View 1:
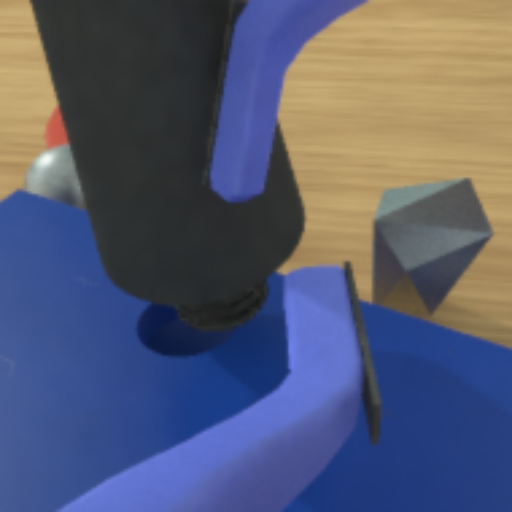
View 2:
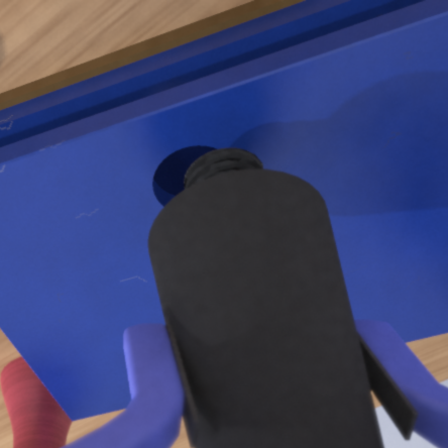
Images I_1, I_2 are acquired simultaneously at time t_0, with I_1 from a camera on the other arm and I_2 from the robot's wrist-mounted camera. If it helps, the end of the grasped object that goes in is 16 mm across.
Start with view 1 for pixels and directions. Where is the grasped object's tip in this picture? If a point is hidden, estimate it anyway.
(222, 298)

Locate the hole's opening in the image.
(188, 321)

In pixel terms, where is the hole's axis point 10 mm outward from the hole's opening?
(179, 275)

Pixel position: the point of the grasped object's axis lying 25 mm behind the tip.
(189, 182)

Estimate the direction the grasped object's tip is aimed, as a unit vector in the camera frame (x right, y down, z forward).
[0.12, 0.74, 0.66]

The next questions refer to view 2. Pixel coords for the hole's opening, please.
(195, 182)

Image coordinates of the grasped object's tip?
(223, 177)

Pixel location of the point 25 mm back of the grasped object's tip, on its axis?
(246, 277)

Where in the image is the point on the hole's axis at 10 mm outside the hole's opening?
(200, 213)

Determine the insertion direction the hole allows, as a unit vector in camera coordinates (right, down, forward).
[-0.03, -0.71, 0.70]

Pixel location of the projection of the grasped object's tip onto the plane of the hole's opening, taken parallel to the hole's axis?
(219, 162)

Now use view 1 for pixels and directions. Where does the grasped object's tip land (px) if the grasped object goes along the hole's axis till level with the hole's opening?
(225, 321)

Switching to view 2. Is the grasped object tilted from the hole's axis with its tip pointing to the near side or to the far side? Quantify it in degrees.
7° to the near side

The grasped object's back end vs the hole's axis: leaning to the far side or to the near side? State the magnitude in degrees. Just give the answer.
7° to the far side

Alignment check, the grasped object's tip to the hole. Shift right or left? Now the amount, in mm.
5.6 mm left

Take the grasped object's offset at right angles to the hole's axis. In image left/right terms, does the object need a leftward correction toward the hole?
Yes

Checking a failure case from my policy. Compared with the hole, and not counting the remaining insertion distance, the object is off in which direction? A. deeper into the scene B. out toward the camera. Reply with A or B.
B

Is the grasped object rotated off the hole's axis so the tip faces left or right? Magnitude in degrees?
0°

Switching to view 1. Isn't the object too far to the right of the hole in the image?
Yes

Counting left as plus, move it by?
6.2 mm

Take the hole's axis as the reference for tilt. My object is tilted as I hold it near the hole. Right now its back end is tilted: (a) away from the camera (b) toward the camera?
b
